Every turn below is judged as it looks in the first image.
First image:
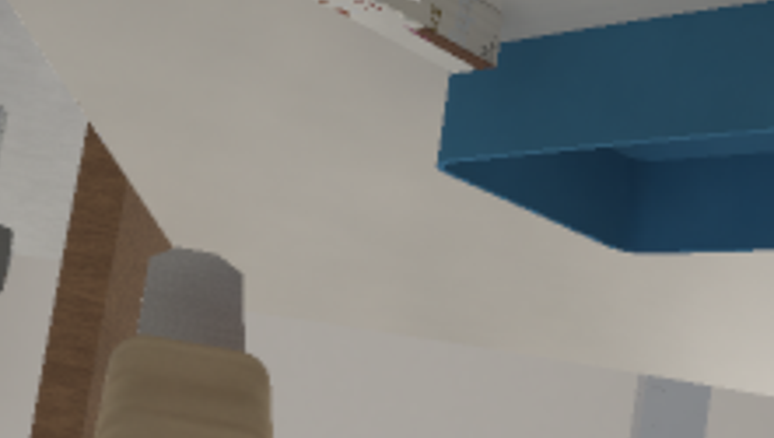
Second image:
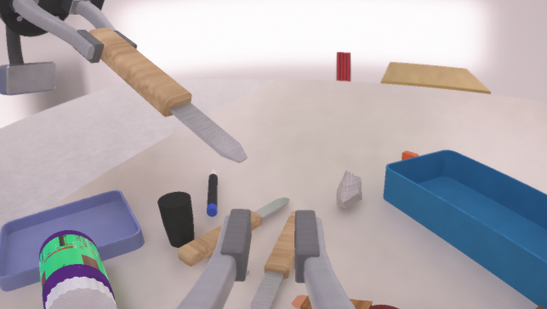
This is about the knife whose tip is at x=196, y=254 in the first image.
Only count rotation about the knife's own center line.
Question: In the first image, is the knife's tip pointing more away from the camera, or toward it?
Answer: Away
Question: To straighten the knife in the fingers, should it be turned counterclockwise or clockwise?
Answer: Counterclockwise
